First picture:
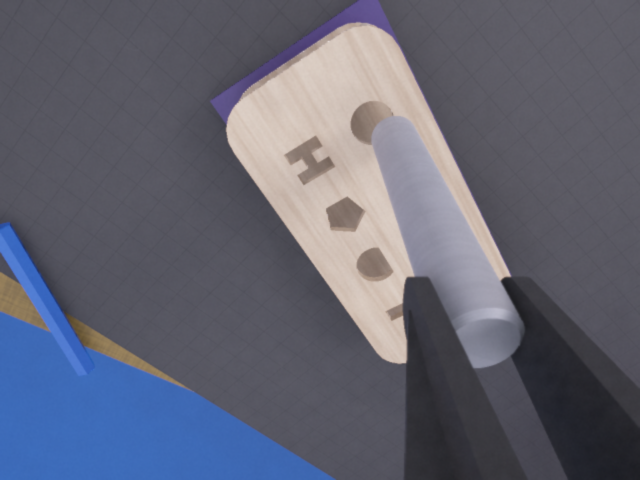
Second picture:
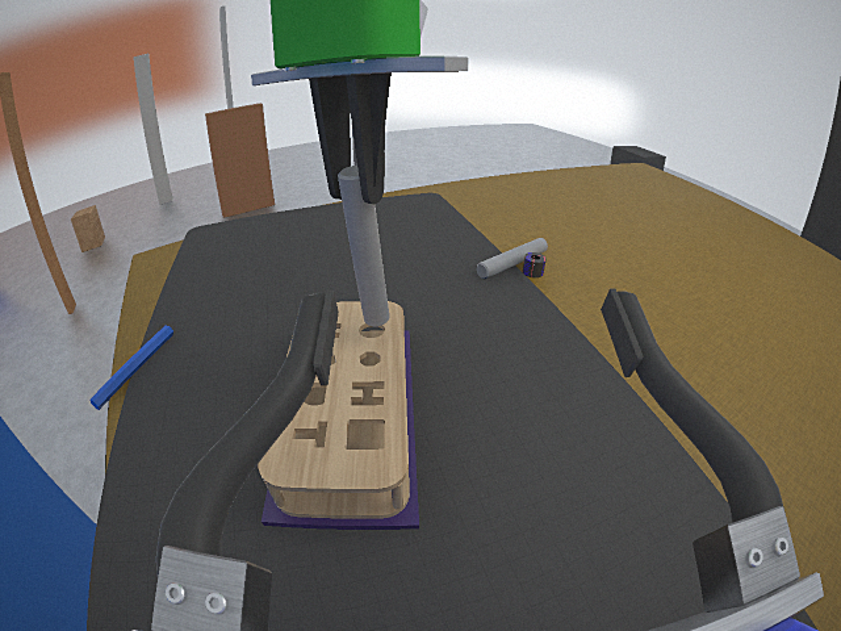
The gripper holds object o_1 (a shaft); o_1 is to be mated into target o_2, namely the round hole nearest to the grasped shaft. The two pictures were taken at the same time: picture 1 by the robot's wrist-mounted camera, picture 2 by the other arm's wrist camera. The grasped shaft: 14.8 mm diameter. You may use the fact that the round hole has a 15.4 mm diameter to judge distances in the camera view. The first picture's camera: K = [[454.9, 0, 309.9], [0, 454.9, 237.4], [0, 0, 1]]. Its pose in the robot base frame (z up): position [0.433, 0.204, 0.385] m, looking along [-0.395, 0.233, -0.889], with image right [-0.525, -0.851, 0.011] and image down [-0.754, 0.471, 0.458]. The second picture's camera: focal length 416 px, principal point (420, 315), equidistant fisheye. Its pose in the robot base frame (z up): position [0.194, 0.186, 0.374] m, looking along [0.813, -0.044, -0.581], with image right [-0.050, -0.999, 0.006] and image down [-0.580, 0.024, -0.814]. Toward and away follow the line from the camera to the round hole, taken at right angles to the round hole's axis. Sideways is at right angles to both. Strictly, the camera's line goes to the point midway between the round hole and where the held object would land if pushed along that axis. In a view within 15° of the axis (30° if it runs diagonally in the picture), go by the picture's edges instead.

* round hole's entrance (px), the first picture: (372, 123)
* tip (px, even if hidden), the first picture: (393, 136)
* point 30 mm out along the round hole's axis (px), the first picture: (386, 147)
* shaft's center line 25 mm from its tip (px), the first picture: (408, 171)
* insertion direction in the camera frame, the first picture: [-0.01, -0.46, 0.89]
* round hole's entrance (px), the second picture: (371, 329)
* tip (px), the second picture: (376, 318)
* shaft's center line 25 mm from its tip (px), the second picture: (371, 284)
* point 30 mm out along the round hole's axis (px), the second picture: (368, 286)
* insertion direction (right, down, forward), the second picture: [-0.01, 0.81, 0.58]
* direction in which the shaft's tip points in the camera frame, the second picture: [0.05, 0.73, 0.68]
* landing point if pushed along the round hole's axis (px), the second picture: (378, 334)
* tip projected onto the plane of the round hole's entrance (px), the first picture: (387, 128)

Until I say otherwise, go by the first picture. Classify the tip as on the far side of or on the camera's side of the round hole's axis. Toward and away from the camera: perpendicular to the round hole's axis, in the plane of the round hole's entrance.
far side

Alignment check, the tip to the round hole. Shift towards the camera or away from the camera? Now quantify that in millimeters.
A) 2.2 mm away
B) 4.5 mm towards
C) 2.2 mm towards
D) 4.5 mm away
B

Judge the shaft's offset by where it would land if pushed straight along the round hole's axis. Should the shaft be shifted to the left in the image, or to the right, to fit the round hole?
It should be shifted to the left.

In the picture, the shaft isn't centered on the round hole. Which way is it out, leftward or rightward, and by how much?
Rightward, 3.6 mm

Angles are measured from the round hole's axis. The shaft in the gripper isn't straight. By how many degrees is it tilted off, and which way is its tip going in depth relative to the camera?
7.0°, tip toward the camera

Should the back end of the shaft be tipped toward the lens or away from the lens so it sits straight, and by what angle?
Toward the lens, 7.0°
